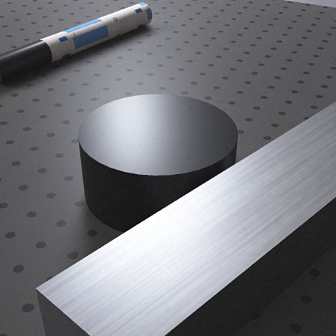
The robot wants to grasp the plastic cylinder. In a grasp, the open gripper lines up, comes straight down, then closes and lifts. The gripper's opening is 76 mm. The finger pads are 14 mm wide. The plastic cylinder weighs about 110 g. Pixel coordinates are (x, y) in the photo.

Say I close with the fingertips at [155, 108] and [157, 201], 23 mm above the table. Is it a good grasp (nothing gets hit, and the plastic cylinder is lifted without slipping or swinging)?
Yes.
